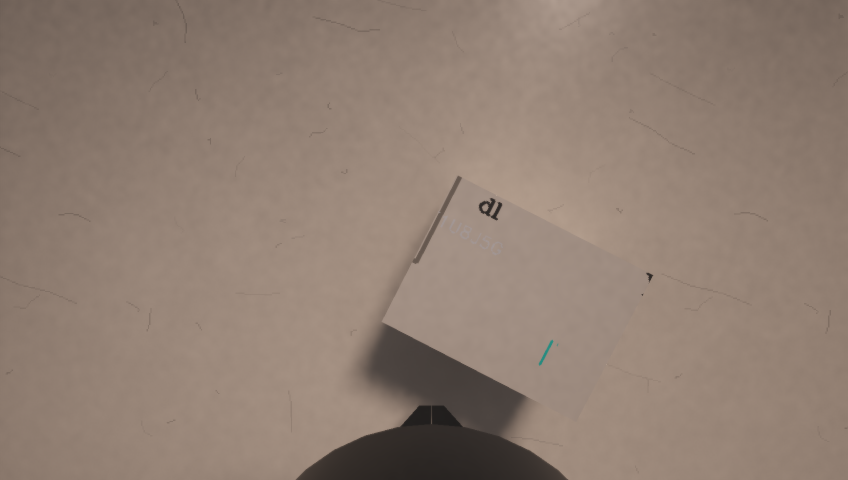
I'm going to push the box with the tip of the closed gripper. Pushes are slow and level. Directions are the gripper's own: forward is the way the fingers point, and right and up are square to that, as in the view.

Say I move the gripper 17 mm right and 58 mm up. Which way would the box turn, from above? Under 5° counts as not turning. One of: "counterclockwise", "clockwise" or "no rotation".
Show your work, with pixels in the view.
The push goes from (431, 414) to (477, 259).
In the view, it goes mostly up.
The center of mass is at (504, 289). Projected to the push's height, it's at (499, 285).
The push's line passes left of the center of mass.
Pushing up, left of the center of mass, turns it clockwise.
Answer: clockwise
